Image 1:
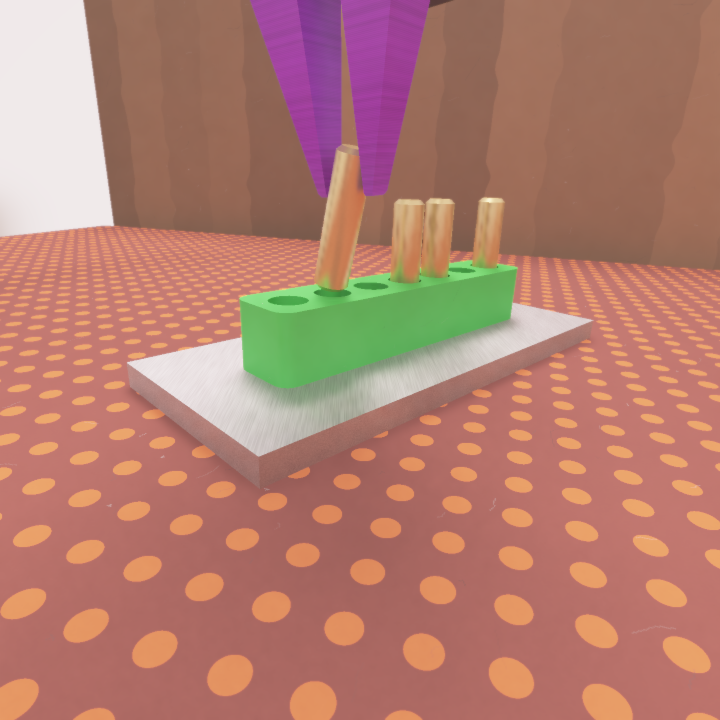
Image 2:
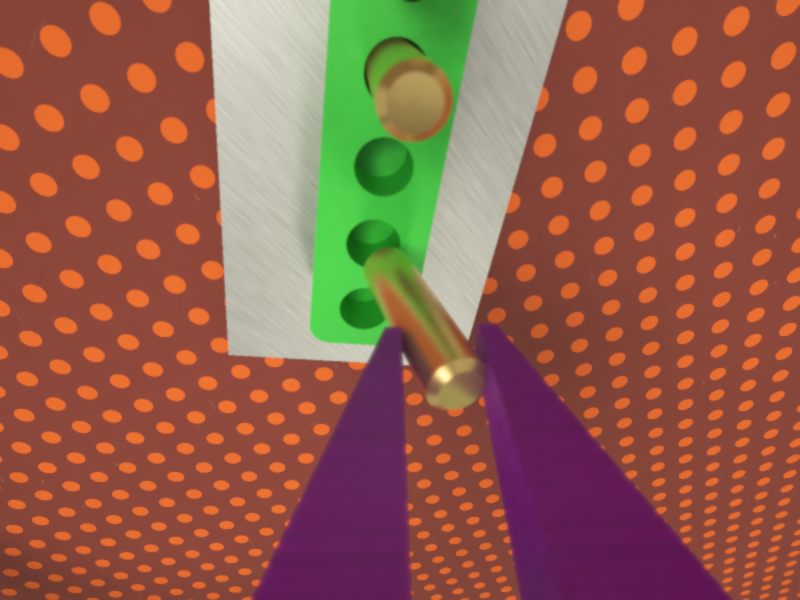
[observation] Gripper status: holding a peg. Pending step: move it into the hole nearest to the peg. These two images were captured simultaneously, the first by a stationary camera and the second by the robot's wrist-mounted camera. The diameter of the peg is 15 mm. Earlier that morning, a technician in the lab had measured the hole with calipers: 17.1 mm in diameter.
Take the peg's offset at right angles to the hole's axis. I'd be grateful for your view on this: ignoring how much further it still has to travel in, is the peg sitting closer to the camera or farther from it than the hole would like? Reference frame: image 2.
farther
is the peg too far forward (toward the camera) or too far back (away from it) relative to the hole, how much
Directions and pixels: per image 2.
too far back, 6 mm
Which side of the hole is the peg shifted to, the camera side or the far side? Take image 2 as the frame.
The far side, 6 mm.
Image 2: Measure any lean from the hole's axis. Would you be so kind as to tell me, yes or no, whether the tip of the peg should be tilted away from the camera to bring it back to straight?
Yes
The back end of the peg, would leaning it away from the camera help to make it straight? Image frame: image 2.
No
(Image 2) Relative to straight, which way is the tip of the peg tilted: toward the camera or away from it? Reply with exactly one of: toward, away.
toward
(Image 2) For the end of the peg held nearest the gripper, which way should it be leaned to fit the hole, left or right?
left
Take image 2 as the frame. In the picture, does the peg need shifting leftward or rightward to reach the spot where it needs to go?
It needs shifting leftward.
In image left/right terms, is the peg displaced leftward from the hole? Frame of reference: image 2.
No
